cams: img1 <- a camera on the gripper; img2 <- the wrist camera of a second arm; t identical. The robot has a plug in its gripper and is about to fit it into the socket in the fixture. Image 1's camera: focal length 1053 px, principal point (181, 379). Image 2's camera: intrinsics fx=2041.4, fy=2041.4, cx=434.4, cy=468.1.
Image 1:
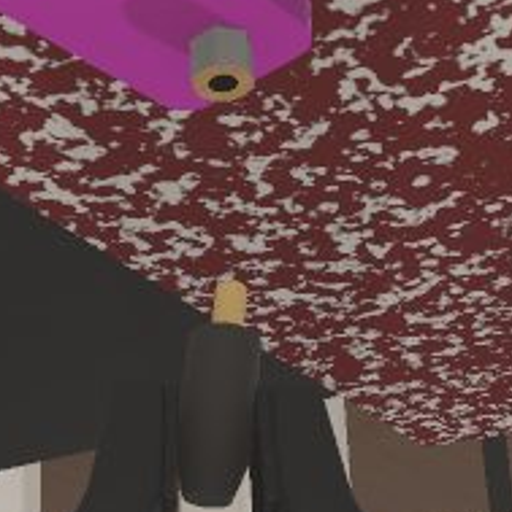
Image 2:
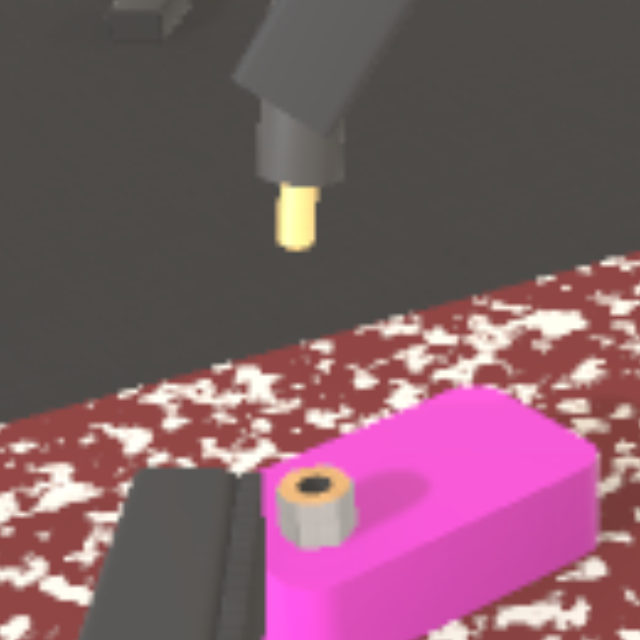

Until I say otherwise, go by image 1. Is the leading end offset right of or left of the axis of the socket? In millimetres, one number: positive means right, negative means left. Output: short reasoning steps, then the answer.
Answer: Leading end at (232, 285), socket at (223, 83)
Gap along the axis ≈ 42.4 mm
Pushed straight in, it lands at (223, 80)
Its miss has a component of 0.9 px right
Scale that way ≈ 5.29 px/mm
Offset = 0.9 / 5.29 = 0.2 mm
Answer: 0.2

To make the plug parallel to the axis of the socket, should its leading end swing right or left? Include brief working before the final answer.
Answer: Leading end at (232, 285)
30 mm back along its center line: (213, 441)
If it were straight, that would be at (238, 449)
The difference has a component of 24.2 px left
At about 6.07 px/mm, that's 24.2 / 6.07 = 4.0 mm
Its rear end leans asin(4.0 / 30) = 8° that way, so its leading end points right
Answer: Left

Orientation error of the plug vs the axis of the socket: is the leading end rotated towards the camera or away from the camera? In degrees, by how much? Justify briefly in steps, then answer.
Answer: If it were straight, the plug would be seen about 66° from end-on
It's seen about 59° from end-on
Its rear end leans 66 - 59 = 7° towards the camera, so its leading end points away from the camera
Answer: 7° away

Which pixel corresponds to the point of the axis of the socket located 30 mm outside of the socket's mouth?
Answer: (228, 224)

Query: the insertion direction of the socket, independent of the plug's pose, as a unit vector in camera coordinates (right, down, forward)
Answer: [-0.02, -0.95, 0.33]

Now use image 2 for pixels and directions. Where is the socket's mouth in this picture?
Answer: (314, 485)

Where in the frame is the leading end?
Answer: (295, 245)

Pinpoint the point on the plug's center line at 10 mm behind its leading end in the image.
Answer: (298, 181)

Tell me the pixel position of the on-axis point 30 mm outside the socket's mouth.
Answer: (297, 319)

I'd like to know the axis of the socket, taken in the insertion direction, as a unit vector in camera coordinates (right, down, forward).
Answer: [0.06, 0.85, 0.52]

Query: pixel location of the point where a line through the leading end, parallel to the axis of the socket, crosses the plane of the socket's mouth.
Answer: (319, 485)
